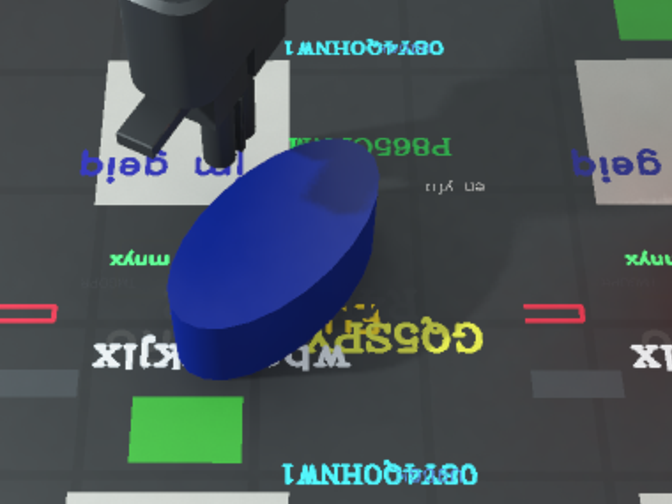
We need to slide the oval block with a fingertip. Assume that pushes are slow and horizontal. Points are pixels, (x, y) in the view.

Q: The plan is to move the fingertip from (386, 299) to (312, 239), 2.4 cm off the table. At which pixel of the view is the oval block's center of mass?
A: (276, 258)

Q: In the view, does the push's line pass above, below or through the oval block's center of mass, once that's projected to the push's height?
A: Above it

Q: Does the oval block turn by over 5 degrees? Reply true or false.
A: true
